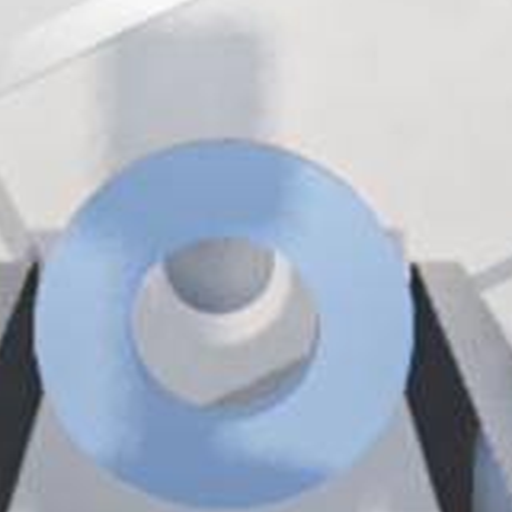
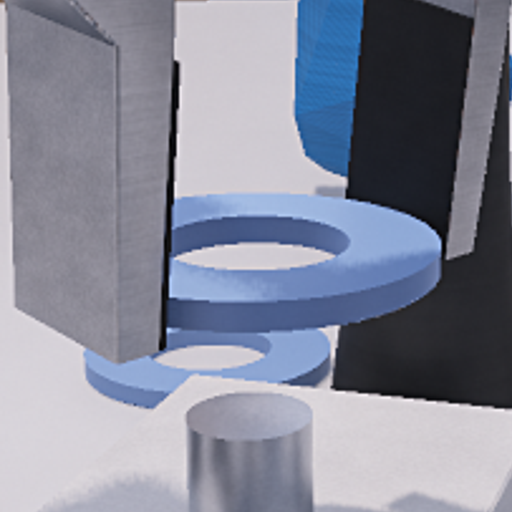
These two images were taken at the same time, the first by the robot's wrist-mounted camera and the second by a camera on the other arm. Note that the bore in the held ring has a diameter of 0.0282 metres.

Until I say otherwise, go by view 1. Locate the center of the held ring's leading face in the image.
[223, 318]
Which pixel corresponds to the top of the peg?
[219, 260]
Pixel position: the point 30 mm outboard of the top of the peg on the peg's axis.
[218, 326]
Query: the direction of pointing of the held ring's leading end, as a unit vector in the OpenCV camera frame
[0.00, -0.10, 0.99]
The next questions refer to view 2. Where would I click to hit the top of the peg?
[249, 415]
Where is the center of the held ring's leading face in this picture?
[256, 270]
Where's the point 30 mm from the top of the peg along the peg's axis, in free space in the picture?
[245, 231]
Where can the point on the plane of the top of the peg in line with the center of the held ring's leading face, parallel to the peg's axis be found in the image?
[258, 415]
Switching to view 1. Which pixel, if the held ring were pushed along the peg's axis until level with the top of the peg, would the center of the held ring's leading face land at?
[223, 267]
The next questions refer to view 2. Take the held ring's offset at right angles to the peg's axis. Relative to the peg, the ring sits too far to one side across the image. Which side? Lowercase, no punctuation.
right
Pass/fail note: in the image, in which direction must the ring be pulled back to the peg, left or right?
Left
